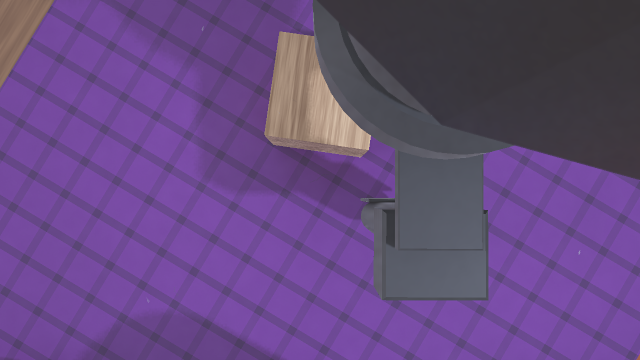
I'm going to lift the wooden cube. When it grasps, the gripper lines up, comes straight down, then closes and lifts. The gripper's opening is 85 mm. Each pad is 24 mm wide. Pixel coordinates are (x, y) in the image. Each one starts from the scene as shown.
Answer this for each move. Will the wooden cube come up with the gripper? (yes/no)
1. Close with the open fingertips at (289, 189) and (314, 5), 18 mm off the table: yes
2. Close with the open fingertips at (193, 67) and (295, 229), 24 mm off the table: no
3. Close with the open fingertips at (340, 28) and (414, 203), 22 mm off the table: no
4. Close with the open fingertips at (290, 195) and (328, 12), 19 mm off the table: yes
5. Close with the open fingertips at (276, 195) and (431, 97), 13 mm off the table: no
